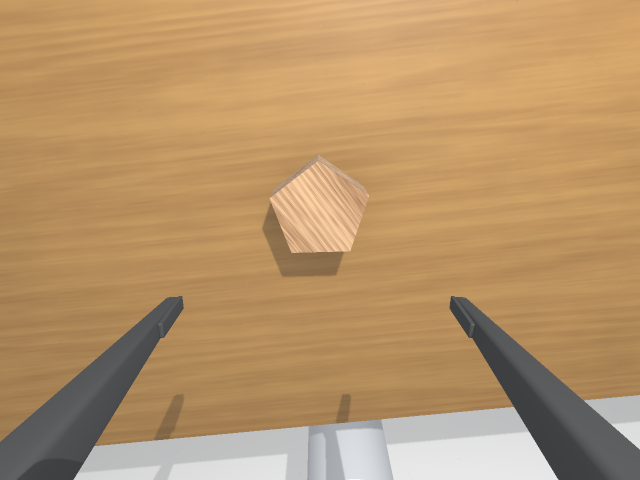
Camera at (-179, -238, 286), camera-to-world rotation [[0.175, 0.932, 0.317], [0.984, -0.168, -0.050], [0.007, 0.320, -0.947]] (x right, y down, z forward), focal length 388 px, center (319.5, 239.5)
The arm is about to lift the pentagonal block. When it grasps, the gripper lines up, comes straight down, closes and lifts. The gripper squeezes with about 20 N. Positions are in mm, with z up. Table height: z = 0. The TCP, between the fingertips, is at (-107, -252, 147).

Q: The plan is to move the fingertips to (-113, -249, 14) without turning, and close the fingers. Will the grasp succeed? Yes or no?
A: Yes
